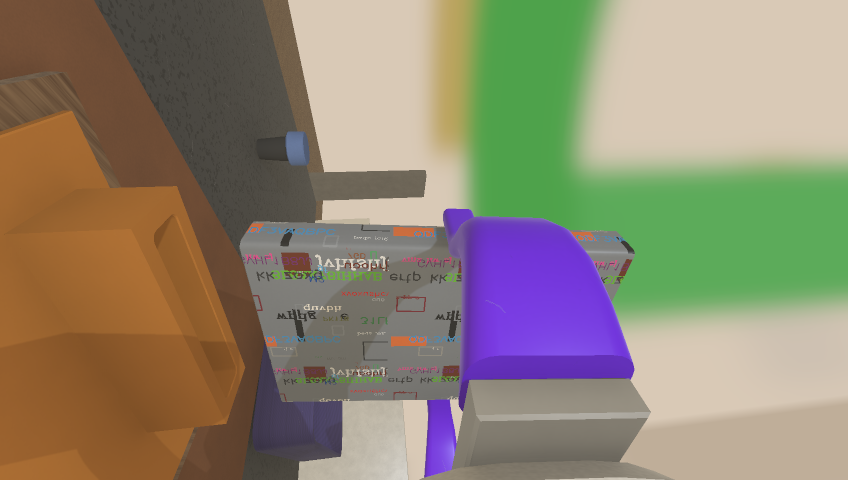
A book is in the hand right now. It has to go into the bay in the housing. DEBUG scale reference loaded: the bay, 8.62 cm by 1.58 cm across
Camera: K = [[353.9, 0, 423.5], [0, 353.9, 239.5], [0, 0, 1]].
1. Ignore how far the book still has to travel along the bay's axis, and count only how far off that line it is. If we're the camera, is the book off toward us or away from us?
toward us

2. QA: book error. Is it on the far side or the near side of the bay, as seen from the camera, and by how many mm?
Near side, 7 mm
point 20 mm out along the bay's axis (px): [257, 313]
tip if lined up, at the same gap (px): [275, 312]
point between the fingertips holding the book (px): [444, 309]
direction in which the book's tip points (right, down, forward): [-1.00, -0.02, -0.08]

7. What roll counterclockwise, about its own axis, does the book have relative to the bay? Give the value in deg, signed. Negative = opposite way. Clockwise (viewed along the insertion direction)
1

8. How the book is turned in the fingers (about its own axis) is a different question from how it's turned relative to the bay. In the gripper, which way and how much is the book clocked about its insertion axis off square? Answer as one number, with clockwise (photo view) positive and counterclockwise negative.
-3°

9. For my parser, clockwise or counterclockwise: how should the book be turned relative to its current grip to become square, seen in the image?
clockwise
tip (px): [269, 323]
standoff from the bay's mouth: 27 mm
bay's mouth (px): [204, 317]
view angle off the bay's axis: 66°
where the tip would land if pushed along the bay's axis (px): [194, 329]

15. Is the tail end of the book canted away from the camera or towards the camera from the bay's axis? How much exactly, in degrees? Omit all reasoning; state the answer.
towards, 2°

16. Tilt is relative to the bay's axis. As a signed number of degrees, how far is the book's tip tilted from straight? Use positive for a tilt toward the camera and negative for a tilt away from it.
-2°

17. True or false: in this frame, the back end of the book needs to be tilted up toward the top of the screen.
True
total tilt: 5°
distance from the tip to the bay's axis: 8 mm
